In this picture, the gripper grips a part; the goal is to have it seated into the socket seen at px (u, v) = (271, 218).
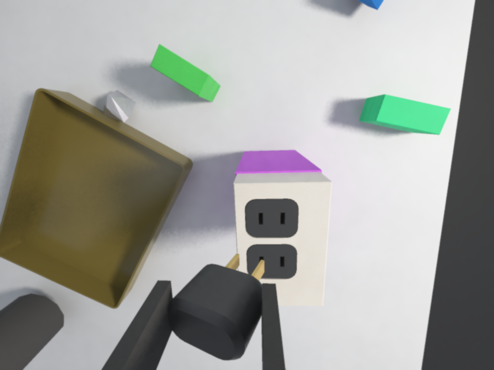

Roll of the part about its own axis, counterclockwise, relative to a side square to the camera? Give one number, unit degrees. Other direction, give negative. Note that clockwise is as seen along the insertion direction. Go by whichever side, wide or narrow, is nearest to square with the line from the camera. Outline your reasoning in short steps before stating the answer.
Across its leading end, its midline runs from (237, 258) to (264, 266)
Square to the camera, that would run from (238, 252) to (262, 271)
So it's rolled about 29° counterclockwise
Final answer: 29
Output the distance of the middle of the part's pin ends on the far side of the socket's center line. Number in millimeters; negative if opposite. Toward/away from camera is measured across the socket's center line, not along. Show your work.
Leading end at (250, 262), socket at (271, 218)
Gap along the axis ≈ 28.6 mm
Pushed straight in, it lands at (251, 233)
Its miss has a component of 13.9 px away from the camera
Scale that way ≈ 1.55 px/mm
Offset = 13.9 / 1.55 = 9.0 mm
Final answer: 9.0
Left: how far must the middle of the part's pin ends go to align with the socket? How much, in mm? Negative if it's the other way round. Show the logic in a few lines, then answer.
Leading end at (250, 262), socket at (271, 218)
Gap along the axis ≈ 28.6 mm
Pushed straight in, it lands at (251, 233)
Its miss has a component of 20.3 px left
Scale that way ≈ 1.7 px/mm
Offset = 20.3 / 1.7 = 11.9 mm
Final answer: -11.9
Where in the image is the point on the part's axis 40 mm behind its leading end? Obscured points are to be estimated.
(199, 333)
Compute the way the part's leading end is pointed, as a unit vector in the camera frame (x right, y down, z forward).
[0.42, -0.27, 0.87]
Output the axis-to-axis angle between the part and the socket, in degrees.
22°
